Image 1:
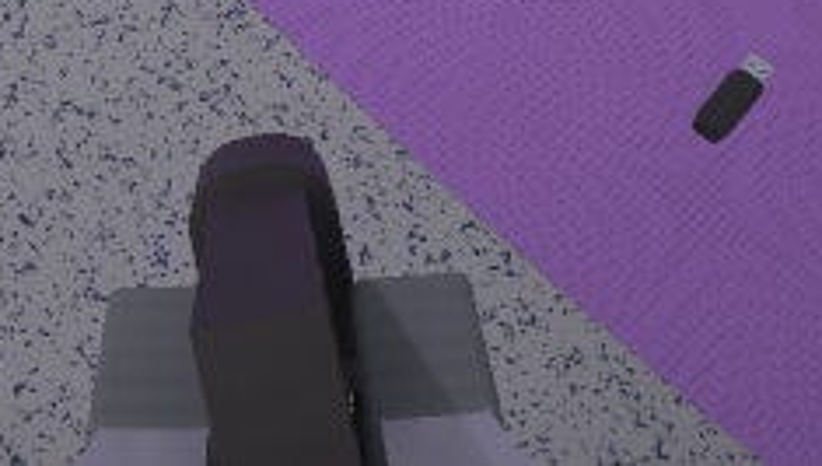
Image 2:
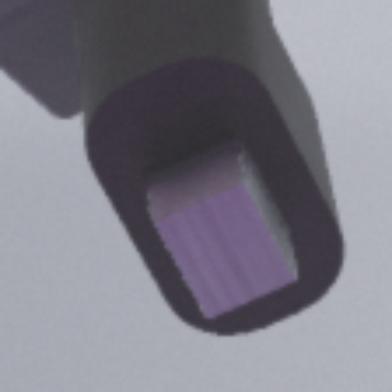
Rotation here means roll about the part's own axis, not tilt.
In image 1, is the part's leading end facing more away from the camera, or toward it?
away
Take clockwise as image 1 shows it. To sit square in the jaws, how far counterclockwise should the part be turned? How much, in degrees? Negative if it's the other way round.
-9
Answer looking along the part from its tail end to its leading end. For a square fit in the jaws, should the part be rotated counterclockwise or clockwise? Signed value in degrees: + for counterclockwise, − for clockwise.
-9
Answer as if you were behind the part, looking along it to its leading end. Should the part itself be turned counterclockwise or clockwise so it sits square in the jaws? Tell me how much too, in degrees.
clockwise, 9 deg
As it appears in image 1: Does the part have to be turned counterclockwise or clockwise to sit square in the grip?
clockwise
